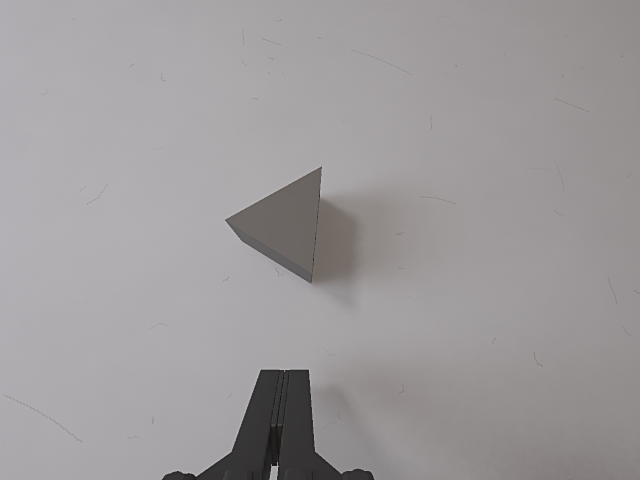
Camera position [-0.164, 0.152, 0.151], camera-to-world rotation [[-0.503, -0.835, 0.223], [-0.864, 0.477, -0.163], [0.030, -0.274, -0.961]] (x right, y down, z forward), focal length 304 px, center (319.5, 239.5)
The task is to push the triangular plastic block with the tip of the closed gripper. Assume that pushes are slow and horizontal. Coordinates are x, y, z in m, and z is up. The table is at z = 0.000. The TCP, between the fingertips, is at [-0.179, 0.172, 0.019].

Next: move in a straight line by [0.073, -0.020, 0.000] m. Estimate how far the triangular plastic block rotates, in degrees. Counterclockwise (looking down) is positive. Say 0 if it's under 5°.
-32
